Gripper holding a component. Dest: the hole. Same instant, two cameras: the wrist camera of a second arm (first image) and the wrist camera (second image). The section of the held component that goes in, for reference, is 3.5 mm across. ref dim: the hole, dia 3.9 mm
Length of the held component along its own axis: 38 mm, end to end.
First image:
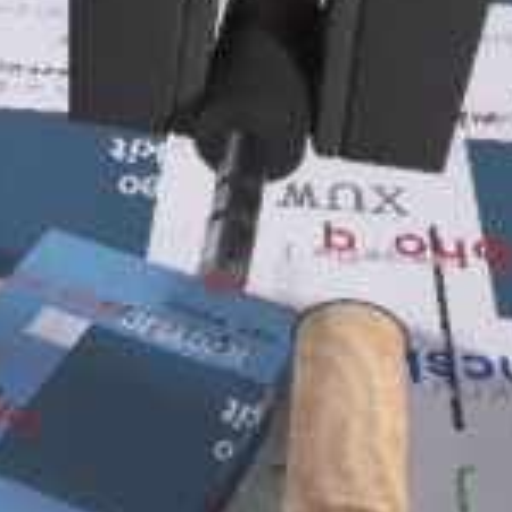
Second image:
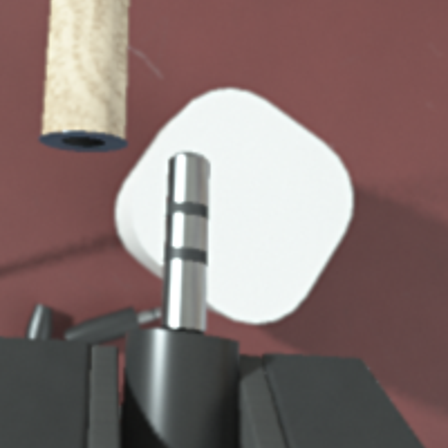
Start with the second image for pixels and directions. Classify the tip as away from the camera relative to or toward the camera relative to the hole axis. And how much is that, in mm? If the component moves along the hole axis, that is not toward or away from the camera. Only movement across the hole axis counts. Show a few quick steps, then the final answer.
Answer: The second image: tip at (189, 155), hole at (83, 141)
The first image: tip at (221, 282), hole at (350, 340)
Let g be the gap along the axis, d the offset away from the second image's camera, and s the offset to the right in the second image
s ≈ 9.0 mm
In the second image it looks 0.7 mm out along the axis: 0.97 g + 0.23 d - 0.01 s = 0.7
In the first image it looks 3.2 mm out along the axis: 0.75 g - 0.66 d + 0.11 s = 3.2
Solving: g = 1.3 mm, d = -1.9 mm
Final answer: Toward, 1.9 mm

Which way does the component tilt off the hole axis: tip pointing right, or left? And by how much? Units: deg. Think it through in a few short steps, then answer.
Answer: Tip at (189, 155)
20 mm back along its center line: (179, 425)
If it were straight, that would be at (190, 426)
The difference has a component of 12.0 px left
At about 13.72 px/mm, that's 12.0 / 13.72 = 0.9 mm
Its tail end leans asin(0.9 / 20) = 3° that way, so its tip points right
Final answer: Right, 3°
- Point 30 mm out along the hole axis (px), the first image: (357, 67)
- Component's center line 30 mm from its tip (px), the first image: (273, 17)
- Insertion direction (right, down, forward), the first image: [-0.14, 0.53, -0.83]
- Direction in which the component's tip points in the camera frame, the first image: [-0.19, 0.55, -0.81]
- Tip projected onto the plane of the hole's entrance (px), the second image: (189, 140)
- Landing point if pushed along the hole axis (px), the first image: (219, 296)

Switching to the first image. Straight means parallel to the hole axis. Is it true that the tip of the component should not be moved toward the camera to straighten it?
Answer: No

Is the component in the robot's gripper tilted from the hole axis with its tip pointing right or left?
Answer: Left

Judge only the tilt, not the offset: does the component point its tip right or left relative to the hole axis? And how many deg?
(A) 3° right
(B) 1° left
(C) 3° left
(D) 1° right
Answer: C

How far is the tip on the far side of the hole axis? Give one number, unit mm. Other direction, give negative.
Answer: -2.8
